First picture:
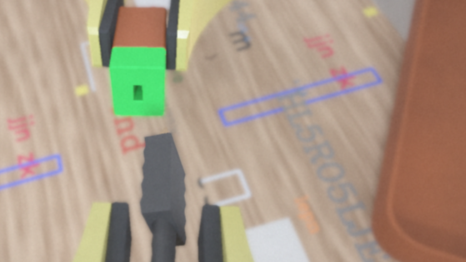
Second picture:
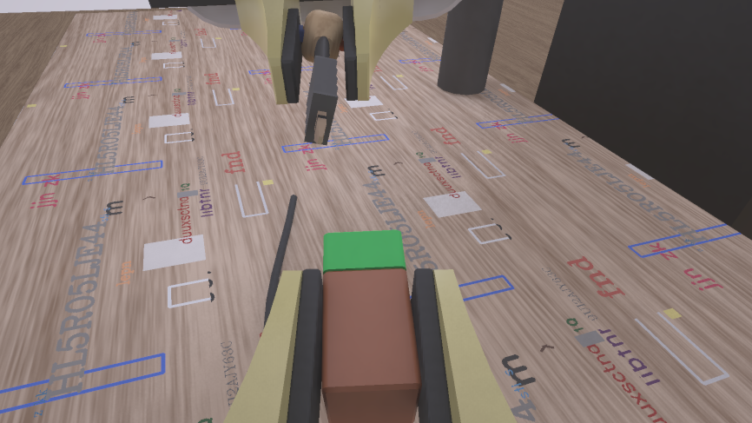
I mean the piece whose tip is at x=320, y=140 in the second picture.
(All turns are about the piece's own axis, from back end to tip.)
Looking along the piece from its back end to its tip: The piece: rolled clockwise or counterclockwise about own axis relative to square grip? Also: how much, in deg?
15° counterclockwise

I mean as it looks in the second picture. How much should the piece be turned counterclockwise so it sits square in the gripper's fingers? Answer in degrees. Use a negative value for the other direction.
15

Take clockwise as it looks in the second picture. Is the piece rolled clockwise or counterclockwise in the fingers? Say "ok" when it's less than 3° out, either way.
Clockwise
